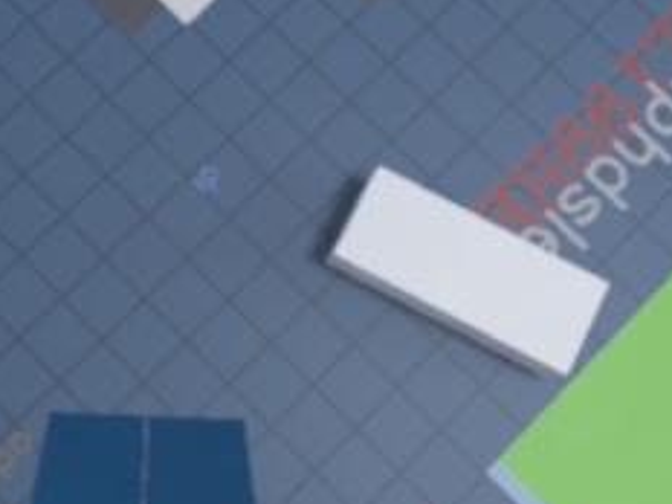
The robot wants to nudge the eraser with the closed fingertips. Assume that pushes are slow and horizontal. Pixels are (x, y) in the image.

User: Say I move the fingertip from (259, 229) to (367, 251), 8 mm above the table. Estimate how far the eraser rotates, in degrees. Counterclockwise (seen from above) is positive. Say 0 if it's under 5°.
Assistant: 0
